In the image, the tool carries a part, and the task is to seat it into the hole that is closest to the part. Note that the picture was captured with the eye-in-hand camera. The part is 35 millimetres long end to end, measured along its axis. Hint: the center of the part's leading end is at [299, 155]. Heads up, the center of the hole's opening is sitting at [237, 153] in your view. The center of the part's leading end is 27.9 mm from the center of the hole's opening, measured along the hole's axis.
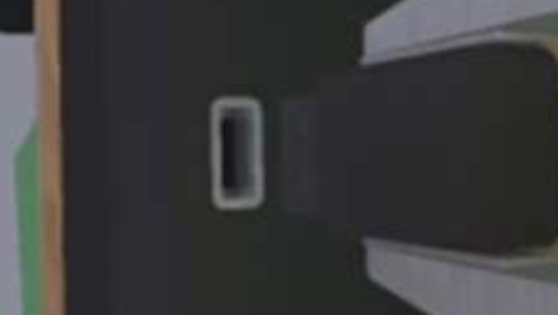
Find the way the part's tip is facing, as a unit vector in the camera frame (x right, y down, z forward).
[-0.52, 0.04, 0.86]
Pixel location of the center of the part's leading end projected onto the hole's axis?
[331, 150]
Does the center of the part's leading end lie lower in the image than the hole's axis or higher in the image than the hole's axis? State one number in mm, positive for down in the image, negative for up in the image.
+0.5
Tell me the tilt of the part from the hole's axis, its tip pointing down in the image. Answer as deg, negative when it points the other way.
+1
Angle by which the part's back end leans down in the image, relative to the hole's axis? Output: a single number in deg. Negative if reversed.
-1
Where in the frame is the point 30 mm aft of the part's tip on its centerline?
[478, 148]
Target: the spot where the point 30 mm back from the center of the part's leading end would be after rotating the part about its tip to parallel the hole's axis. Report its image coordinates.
[462, 152]
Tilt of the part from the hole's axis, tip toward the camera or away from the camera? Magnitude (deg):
toward, 3 deg
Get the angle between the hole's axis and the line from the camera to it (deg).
21 deg
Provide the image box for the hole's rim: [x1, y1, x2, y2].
[219, 106, 255, 200]
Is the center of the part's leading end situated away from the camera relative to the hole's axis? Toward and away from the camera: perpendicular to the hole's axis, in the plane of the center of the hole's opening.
no
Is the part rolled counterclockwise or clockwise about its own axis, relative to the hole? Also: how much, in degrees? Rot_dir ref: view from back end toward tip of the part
clockwise, 1 deg
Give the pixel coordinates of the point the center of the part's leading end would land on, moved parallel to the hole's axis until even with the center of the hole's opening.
[210, 157]
